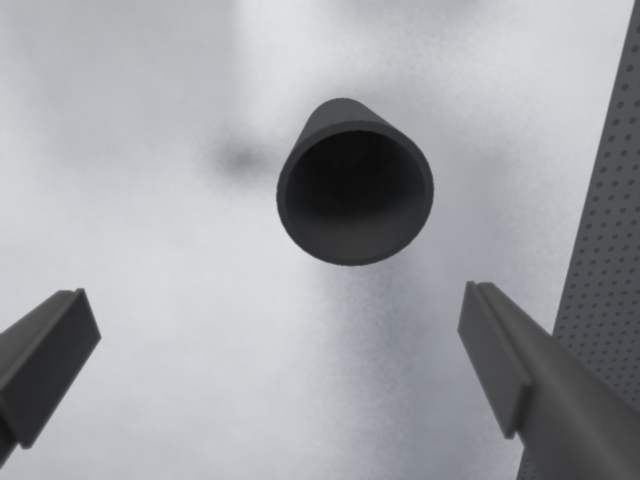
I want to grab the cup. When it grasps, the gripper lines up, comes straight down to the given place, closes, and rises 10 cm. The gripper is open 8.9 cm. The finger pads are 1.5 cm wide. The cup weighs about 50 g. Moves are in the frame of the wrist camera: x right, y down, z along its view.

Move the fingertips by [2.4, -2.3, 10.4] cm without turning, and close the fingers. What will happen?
It slips out as the fingers close.

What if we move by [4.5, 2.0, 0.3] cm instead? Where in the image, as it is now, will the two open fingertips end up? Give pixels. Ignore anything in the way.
[281, 390] and [636, 383]

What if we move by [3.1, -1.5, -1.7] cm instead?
[200, 251] and [639, 243]

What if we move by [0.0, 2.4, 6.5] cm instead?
[182, 344] and [405, 340]

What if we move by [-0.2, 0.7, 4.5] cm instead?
[156, 311] and [410, 306]

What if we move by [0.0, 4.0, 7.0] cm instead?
[186, 380] and [403, 375]

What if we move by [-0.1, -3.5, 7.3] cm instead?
[186, 197] and [399, 193]

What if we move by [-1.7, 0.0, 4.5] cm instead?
[116, 290] and [370, 285]

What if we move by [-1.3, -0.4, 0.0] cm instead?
[41, 298] and [408, 291]
